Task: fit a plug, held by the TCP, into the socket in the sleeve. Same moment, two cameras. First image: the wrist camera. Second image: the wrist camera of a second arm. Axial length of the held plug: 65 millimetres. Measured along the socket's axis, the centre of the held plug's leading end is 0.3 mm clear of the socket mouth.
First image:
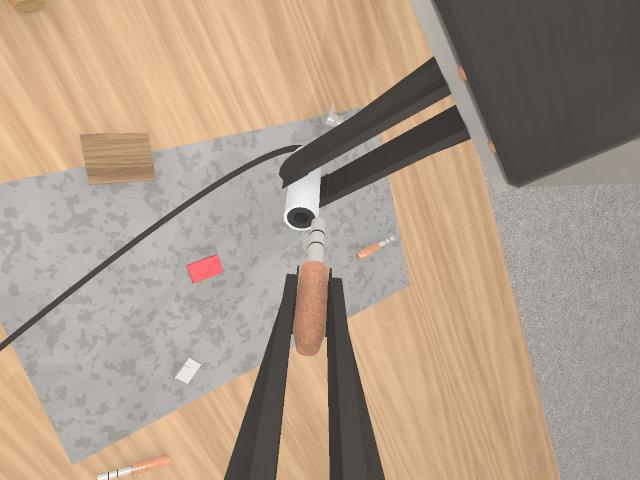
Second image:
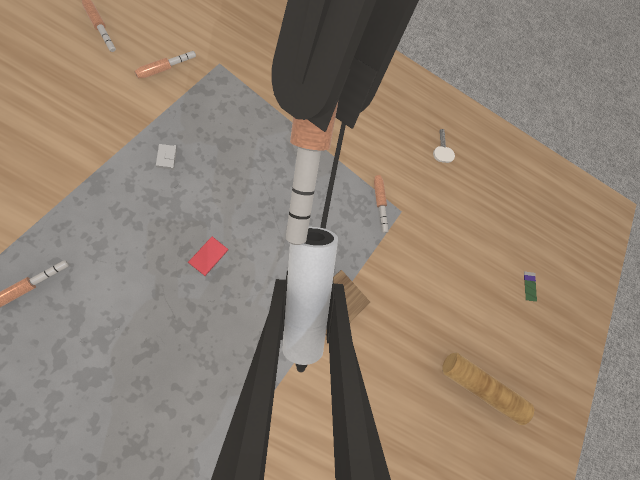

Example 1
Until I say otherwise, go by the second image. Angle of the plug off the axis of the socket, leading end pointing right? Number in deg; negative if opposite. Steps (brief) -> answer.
Leading end at (295, 241)
30 mm back along its center line: (310, 144)
If it were straight, that would be at (303, 143)
The difference has a component of 7.1 px right
At about 3.69 px/mm, that's 7.1 / 3.69 = 1.9 mm
Its back end leans asin(1.9 / 30) = 4° that way, so its leading end points left
Final answer: -4
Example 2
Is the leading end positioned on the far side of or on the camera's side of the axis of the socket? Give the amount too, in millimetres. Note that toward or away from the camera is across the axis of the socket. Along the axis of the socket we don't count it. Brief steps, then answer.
The second image: leading end at (295, 241), socket at (314, 236)
The first image: leading end at (318, 221), socket at (301, 218)
Let g be the gap along the axis, d the offset away from the second image's camera, and s the offset to the right in the second image
s ≈ -5.7 mm
In the second image it looks -2.2 mm out along the axis: 0.9 g + 0.43 d + 0.01 s = -2.2
In the first image it looks 8.0 mm across the axis (right is positive): -0.77 d - 0.64 s = 8.0
Solving: g = 0.3 mm, d = -5.7 mm
Final answer: 5.7 mm to the camera's side
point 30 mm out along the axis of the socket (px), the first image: (295, 270)
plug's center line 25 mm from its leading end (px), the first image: (315, 261)
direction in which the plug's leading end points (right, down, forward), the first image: [0.05, -0.67, 0.74]
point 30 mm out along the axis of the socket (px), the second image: (324, 142)
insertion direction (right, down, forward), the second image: [-0.10, 0.90, 0.43]
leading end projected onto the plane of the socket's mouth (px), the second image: (295, 242)
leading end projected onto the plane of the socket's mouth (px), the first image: (318, 221)
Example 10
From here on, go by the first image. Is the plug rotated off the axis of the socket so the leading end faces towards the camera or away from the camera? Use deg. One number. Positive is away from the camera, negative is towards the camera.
4
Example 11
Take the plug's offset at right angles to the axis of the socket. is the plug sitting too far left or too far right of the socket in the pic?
too far right
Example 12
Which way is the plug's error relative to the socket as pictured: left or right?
Right
